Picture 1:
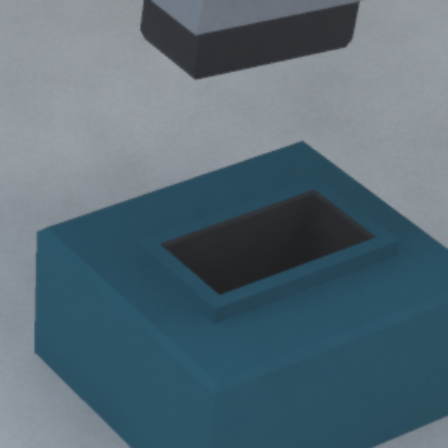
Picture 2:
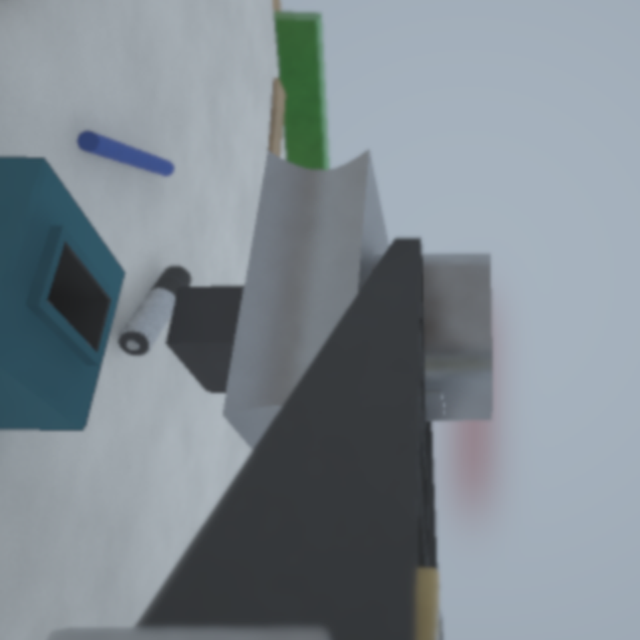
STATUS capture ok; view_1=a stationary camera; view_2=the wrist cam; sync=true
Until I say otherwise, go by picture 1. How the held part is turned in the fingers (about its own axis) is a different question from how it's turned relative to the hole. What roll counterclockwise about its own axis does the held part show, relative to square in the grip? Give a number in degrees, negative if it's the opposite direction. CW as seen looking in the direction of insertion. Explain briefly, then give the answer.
Across its leading end, its midline runs from (169, 59) to (318, 27)
Square in the fingers, that would run from (154, 39) to (335, 47)
So it's rolled about 27° counterclockwise
Answer: 27
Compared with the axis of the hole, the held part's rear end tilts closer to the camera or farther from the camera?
Farther
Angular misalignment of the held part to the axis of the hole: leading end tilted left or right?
Left
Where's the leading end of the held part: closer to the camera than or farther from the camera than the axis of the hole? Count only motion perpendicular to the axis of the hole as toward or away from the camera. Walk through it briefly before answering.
Picture 1: leading end at (245, 43), hole at (268, 240)
Picture 2: leading end at (191, 342), hole at (82, 299)
Let g be the gap along the axis, d the offset away from picture 1's camera, and s the offset to the right in picture 1
s ≈ -5.5 mm
In picture 1 it looks 25.2 mm out along the axis: 0.83 g + 0.56 d + 0.01 s = 25.2
In picture 2 it looks 20.7 mm out along the axis: 0.91 g - 0.38 d - 0.17 s = 20.7
Solving: g = 25.0 mm, d = 8.0 mm
Answer: Farther
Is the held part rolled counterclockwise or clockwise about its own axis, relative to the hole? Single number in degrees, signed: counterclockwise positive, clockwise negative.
-2
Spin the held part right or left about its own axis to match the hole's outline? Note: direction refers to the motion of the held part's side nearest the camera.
Right
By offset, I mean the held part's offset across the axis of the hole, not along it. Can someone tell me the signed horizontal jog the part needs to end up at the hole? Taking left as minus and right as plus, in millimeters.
+5.5 mm
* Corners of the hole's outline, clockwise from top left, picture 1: (164, 244), (313, 191), (372, 236), (220, 292)
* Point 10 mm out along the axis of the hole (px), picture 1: (275, 177)
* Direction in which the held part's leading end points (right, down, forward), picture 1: [-0.08, 0.80, 0.60]
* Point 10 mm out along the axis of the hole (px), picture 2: (129, 300)
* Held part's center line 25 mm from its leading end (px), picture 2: (311, 341)
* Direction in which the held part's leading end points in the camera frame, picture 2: [-1.00, 0.01, 0.02]
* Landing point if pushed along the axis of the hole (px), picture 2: (68, 339)
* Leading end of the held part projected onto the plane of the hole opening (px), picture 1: (231, 204)
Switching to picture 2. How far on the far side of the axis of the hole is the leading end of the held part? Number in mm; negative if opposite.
-4.9
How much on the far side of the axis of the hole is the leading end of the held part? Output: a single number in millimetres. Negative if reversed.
-4.9
